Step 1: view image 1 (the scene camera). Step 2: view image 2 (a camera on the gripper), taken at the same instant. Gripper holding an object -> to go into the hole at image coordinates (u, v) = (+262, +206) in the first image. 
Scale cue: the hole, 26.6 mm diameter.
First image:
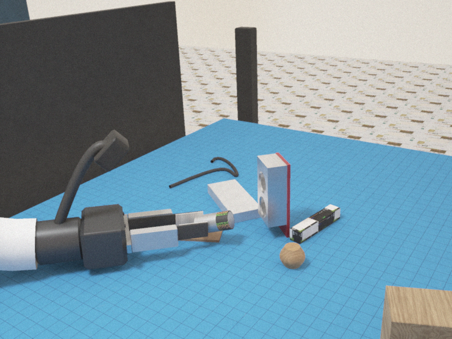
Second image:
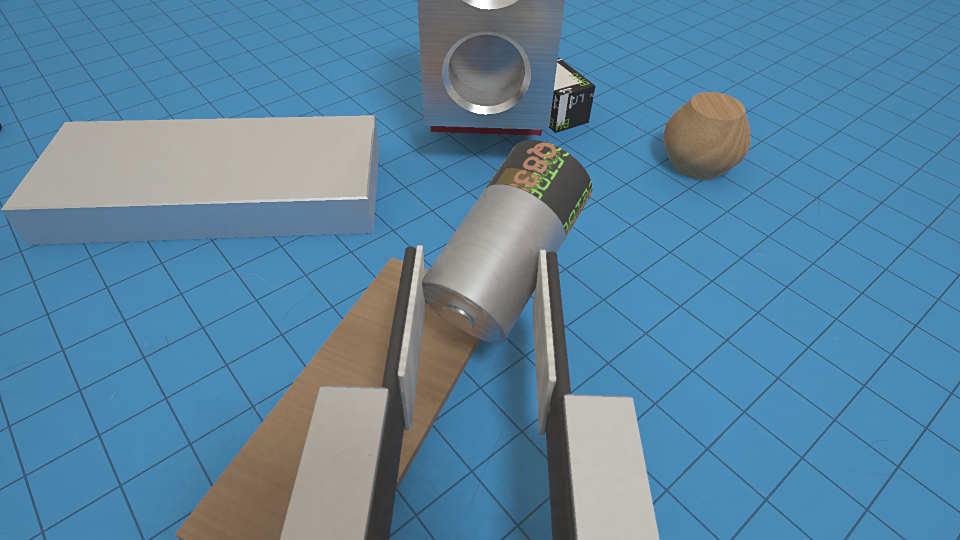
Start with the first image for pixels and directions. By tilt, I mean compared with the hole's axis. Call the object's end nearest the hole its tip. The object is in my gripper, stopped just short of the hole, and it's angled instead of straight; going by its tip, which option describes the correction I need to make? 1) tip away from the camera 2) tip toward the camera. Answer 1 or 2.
1
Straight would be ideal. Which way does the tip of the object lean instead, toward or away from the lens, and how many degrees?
Toward the lens, 33°
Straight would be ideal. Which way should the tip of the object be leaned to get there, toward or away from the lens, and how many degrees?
Away from the lens, 33°
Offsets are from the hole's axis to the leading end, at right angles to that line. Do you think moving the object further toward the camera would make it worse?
Yes
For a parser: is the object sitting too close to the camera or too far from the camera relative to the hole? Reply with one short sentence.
It is too close to the camera.
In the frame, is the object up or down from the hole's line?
It's down from the line in the frame.
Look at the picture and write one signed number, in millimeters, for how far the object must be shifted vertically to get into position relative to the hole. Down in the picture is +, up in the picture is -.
-11.1 mm
